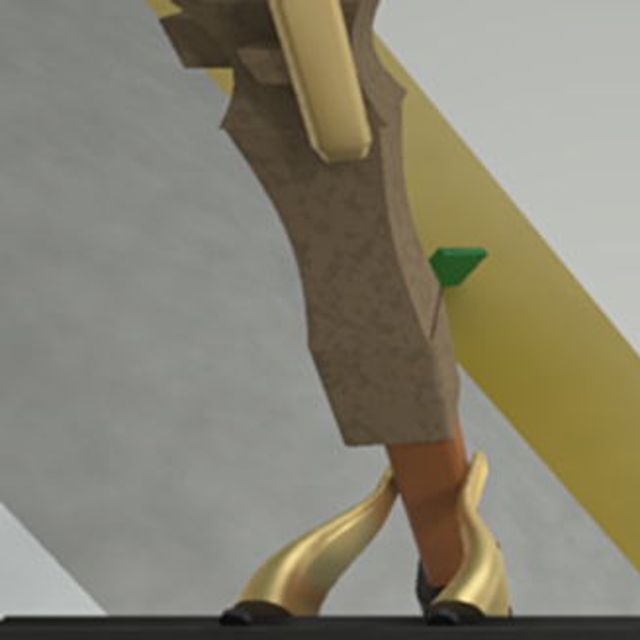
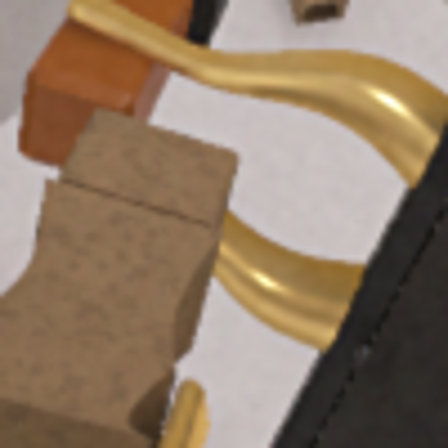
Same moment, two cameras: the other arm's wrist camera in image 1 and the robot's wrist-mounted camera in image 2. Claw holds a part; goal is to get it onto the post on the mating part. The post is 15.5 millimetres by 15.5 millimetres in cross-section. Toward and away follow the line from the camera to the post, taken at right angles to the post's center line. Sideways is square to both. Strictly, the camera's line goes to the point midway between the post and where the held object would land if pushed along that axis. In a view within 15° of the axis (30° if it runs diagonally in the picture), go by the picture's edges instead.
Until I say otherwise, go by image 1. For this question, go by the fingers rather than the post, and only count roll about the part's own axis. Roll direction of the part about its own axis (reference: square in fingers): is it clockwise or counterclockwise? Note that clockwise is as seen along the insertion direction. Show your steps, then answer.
Across its leading end, its midline runs from [353, 415] to [458, 409]
Square in the fingers, that would run from [353, 425] to [456, 399]
So it's rolled about 19° clockwise
=> Clockwise

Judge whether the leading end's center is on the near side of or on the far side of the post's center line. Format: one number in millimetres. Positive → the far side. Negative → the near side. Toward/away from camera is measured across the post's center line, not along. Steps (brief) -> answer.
Image 1: leading end at [406, 412], post at [419, 417]
Image 2: leading end at [154, 191], post at [72, 132]
Let g be the gap along the axis, d the offset away from image 1's camera, and s the offset to the right in image 1
s ≈ -2.3 mm
In image 1 it looks 1.5 mm out along the axis: 0.82 g + 0.58 d + 0.01 s = 1.5
In image 2 it looks 13.1 mm across the axis (right is positive): -0.86 d - 0.51 s = 13.1
Solving: g = 11.7 mm, d = -13.9 mm
=> -13.9

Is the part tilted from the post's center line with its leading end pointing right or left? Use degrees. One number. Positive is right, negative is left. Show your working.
Leading end at [406, 412]
30 mm back along its center line: [366, 266]
If it were straight, that would be at [365, 266]
The difference has a component of 0.3 px right
At about 6.4 px/mm, that's 0.3 / 6.4 = 0.0 mm
Its rear end leans asin(0.0 / 30) = 0° that way
=> 0

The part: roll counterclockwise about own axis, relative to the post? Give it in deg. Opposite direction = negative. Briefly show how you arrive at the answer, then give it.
Across its leading end, its midline runs from [353, 415] to [458, 409]
Matched to the post, that would run from [353, 416] to [458, 408]
So it's rolled about 1° clockwise
=> -1

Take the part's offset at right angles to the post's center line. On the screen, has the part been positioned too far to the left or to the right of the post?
It has been positioned too far to the left.
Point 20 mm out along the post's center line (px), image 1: [399, 339]
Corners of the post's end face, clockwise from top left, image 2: [36, 84], [118, 108], [106, 178], [26, 155]
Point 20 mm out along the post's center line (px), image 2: [35, 195]
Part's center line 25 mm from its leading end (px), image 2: [115, 283]
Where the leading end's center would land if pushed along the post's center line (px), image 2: [170, 154]
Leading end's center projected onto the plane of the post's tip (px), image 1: [418, 457]

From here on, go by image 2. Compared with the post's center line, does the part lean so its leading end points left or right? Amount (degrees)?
0 degrees
